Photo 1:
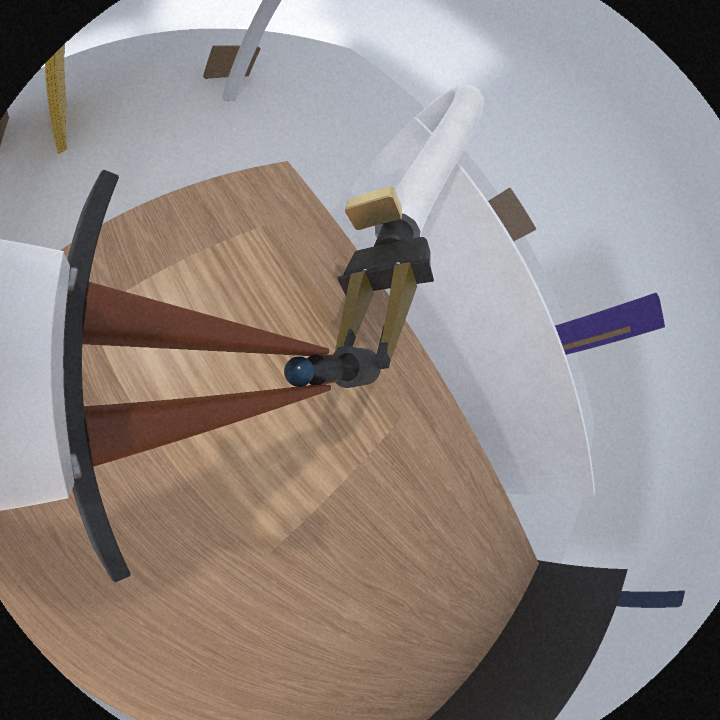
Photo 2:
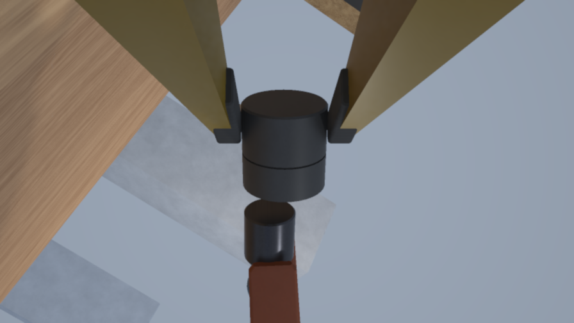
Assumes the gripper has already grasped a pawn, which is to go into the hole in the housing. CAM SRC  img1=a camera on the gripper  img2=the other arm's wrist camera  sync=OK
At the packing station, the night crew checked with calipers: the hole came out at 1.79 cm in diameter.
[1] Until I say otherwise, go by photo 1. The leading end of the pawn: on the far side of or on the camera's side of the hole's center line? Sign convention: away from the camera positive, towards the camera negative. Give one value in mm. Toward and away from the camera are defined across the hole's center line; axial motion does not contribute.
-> 4.5
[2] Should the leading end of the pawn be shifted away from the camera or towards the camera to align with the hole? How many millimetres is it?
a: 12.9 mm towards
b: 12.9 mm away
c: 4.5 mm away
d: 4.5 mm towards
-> d
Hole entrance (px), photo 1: (346, 367)
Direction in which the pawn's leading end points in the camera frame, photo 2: [0.03, -0.89, -0.45]
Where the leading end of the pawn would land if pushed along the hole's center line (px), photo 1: (340, 368)
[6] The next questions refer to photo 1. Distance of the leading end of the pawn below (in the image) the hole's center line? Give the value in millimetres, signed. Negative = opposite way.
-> 0.8
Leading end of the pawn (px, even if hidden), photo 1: (331, 368)
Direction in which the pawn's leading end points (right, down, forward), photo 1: [0.44, -0.02, 0.90]
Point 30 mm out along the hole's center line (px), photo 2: (283, 258)
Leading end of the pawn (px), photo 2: (269, 210)
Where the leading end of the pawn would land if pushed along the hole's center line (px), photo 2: (269, 181)
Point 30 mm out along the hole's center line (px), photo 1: (320, 367)
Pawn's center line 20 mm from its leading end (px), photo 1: (312, 370)
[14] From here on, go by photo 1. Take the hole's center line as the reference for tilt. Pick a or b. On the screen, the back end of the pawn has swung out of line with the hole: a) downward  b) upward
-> a
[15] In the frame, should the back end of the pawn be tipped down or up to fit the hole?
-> up
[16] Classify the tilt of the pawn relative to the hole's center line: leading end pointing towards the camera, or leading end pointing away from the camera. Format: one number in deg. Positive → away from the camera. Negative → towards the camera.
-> -1
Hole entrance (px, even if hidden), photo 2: (283, 182)
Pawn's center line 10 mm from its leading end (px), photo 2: (269, 235)
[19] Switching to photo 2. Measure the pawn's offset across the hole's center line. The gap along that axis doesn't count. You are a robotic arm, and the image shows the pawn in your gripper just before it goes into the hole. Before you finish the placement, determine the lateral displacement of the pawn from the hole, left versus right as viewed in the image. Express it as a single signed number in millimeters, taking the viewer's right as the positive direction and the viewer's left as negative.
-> -4.5 mm
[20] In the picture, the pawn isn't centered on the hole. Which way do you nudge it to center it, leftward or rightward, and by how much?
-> Rightward, 4.5 mm
